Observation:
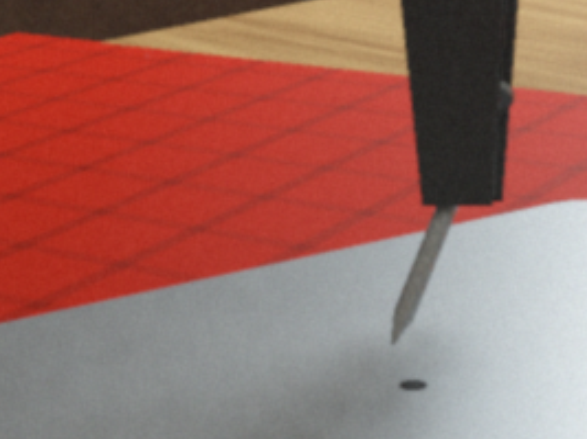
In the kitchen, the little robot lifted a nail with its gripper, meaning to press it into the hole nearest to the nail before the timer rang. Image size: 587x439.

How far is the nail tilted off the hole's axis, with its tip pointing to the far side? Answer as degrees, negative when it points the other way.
-44
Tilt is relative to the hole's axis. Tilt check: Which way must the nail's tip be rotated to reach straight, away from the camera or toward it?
The tip must be rotated 44° away from the camera.
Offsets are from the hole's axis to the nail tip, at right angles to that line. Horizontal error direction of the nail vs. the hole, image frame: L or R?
L
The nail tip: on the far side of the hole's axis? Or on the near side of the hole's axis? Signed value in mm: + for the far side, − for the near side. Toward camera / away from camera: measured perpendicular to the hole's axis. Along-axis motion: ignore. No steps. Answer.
8.4
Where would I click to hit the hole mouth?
(413, 385)
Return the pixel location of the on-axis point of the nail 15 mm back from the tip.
(430, 248)
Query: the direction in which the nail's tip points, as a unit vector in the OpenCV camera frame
[-0.38, 0.84, -0.39]
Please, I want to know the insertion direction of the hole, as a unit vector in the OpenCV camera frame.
[0.04, 0.96, 0.29]
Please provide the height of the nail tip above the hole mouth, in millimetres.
2.3
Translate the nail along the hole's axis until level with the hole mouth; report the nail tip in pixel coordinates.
(392, 360)
